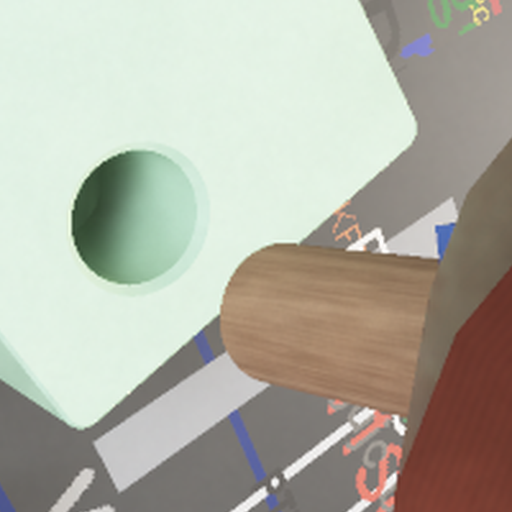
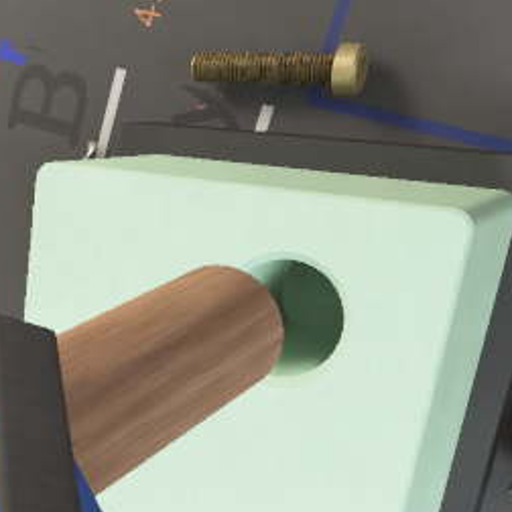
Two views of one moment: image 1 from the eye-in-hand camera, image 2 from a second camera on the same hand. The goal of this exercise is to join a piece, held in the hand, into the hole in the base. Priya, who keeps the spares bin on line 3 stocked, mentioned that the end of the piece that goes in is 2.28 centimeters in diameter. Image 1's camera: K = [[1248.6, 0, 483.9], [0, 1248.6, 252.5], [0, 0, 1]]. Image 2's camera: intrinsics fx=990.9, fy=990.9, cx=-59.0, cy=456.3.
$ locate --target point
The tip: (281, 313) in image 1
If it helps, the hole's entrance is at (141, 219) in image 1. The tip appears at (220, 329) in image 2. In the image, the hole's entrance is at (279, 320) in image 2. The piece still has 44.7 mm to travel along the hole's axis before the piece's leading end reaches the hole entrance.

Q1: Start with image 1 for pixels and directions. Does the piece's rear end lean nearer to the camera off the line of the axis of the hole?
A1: yes

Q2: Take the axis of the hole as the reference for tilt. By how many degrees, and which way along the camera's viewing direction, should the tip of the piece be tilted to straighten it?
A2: 4° toward the camera

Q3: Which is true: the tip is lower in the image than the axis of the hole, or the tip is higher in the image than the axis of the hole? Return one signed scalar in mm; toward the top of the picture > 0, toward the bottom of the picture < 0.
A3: -6.0

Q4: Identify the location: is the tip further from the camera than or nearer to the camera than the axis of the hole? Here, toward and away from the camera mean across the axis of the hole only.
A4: further

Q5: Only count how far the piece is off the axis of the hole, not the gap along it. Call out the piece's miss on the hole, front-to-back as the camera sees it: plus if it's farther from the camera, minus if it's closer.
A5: +3.7 mm

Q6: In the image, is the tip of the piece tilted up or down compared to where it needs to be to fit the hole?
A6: down

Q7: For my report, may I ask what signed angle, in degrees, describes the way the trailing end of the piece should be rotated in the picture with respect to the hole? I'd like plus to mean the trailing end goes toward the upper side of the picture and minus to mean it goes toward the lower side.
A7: -7°

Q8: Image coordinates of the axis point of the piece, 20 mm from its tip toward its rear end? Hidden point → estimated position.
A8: (356, 326)

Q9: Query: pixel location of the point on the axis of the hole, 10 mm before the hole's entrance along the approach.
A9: (168, 230)

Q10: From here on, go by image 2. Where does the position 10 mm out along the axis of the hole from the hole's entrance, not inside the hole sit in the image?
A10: (263, 328)

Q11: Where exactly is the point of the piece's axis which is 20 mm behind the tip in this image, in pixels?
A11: (162, 362)

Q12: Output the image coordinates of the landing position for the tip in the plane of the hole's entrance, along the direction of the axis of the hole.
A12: (300, 293)

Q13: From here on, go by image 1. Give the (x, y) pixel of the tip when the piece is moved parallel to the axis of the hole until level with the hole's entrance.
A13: (144, 256)
